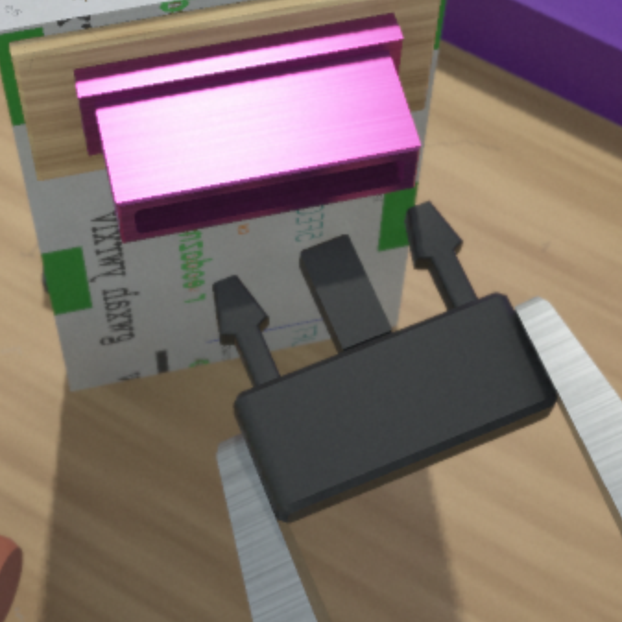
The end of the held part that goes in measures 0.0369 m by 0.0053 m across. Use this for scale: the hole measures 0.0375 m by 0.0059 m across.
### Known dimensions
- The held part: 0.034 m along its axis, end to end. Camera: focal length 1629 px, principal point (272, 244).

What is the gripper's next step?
Swing the held part's tail end 8 degrees left and 11 degrees toward the camera, pivoting on its leading end. Turn it 3 degrees clockwise, as seen from its tail end. Move the held part 4.9 mm left and 11.6 mm toward the camera. Then push it straight in.
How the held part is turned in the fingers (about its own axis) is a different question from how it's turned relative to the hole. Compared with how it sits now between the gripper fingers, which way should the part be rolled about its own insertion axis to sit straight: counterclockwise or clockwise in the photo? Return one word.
counterclockwise
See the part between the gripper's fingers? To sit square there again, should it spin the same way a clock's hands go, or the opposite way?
It should spin the opposite way to a clock's hands, by 12°.
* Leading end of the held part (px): (321, 247)
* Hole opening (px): (270, 196)
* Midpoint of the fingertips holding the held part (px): (380, 375)
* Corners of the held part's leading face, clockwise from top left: (212, 283), (430, 199), (427, 214), (213, 296)
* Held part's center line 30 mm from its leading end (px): (409, 439)
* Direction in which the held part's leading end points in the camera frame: [-0.38, -0.86, 0.34]
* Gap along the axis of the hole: 3.2 mm
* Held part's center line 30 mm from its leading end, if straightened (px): (376, 437)
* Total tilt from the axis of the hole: 13 degrees
